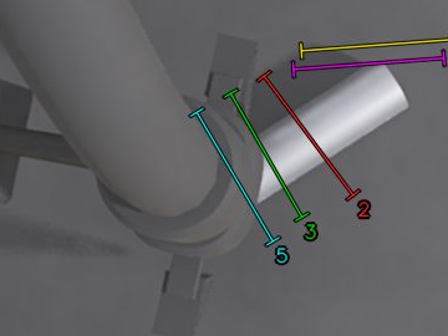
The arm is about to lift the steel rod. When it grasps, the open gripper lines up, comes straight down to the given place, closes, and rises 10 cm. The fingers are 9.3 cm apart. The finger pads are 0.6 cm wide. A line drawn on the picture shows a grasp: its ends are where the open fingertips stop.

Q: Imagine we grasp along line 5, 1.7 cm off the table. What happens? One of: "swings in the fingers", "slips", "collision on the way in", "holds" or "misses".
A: swings in the fingers
